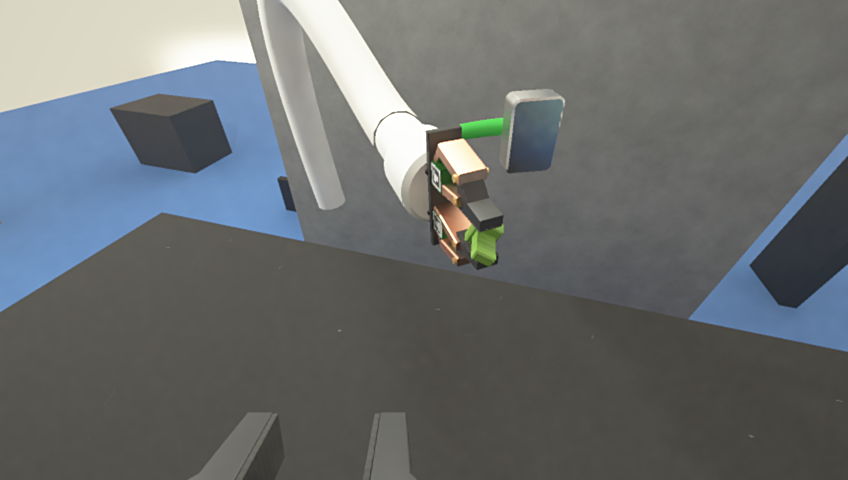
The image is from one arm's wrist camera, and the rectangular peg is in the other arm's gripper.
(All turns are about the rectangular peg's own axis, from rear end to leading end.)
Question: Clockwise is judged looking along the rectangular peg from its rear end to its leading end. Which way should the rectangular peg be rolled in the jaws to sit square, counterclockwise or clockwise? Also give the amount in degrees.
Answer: clockwise, 27.3 deg

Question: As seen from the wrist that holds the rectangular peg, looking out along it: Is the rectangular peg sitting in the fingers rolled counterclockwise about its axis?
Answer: yes

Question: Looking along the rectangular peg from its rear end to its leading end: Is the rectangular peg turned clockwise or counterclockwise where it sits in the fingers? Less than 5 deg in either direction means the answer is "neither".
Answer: counterclockwise
